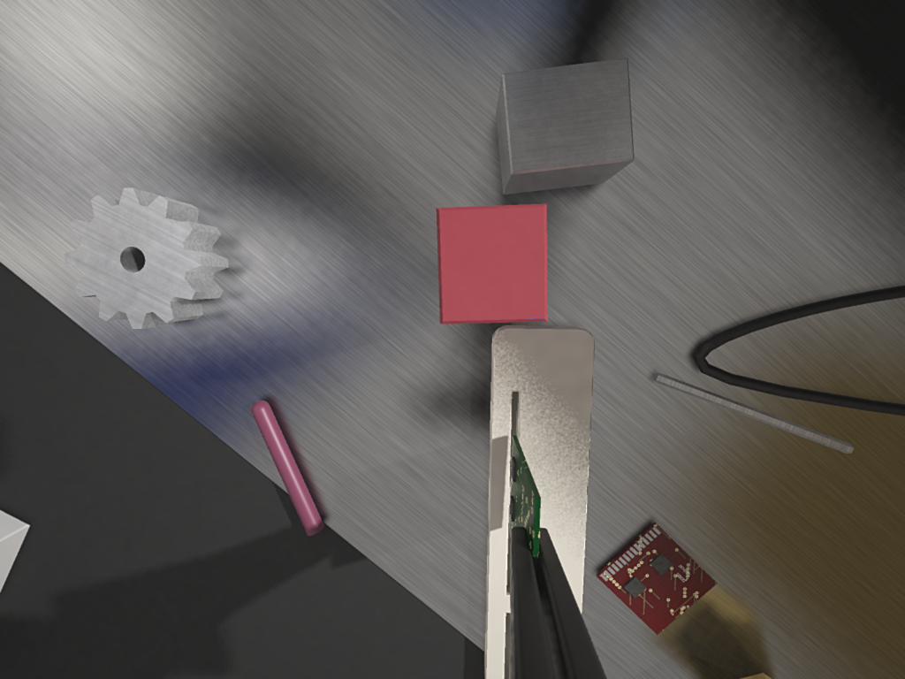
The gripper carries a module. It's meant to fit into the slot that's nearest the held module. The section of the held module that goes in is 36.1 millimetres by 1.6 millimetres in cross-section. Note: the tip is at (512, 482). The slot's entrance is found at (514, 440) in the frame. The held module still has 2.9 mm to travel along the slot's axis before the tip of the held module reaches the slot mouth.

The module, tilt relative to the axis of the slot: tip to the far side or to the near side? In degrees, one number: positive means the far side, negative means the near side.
1
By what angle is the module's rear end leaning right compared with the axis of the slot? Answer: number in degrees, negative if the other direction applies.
1
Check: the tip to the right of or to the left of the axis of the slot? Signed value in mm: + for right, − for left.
-4.4
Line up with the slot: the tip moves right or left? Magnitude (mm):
4.4 mm right
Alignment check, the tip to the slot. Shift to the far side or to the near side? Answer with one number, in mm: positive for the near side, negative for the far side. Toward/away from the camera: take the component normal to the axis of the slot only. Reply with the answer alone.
14.7
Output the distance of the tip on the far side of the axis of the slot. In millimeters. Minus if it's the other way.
14.7
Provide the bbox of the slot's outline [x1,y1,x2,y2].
[509, 391, 519, 487]
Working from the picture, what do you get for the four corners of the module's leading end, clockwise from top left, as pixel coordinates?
(512, 435), (516, 435), (512, 529), (508, 528)
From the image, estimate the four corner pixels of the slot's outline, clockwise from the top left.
(512, 391), (519, 391), (516, 487), (509, 487)
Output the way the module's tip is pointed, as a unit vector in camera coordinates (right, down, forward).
[0.02, -0.09, 1.00]
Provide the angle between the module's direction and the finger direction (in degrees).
10
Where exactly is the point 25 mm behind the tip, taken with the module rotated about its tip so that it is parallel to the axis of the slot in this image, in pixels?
(519, 515)
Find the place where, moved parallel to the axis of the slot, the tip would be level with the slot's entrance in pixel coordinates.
(511, 479)
